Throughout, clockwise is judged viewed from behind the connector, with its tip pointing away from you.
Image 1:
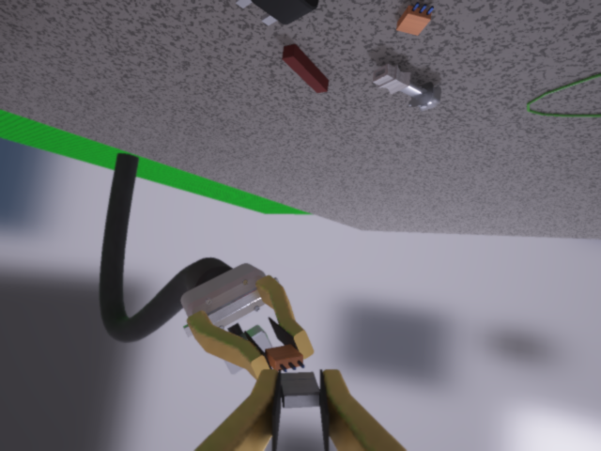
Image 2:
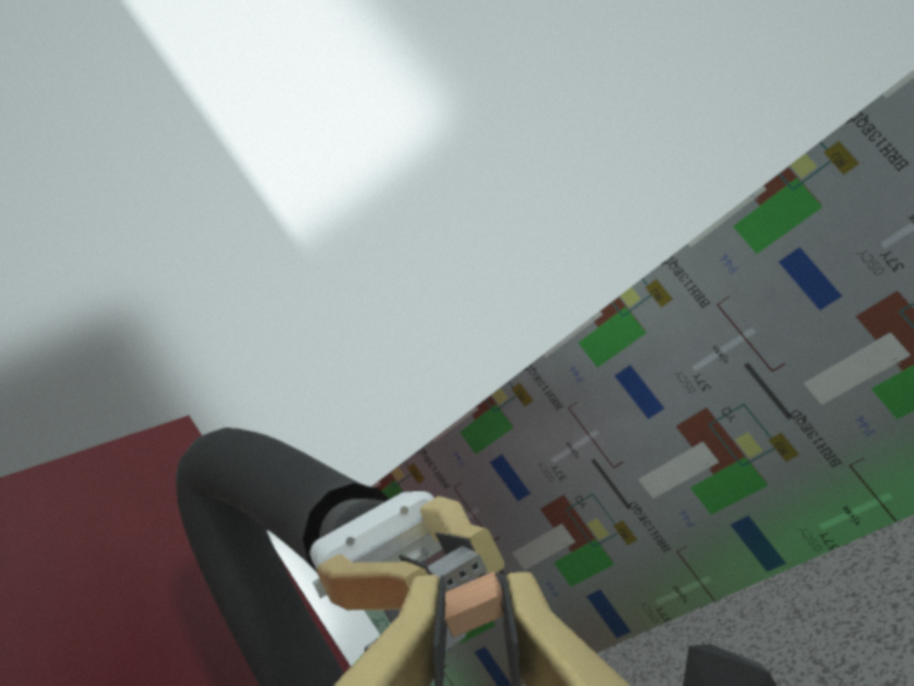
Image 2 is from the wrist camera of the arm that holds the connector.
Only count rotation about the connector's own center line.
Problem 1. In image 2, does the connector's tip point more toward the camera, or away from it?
Away
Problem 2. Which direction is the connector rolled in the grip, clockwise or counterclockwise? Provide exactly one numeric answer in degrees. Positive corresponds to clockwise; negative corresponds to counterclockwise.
-21.5
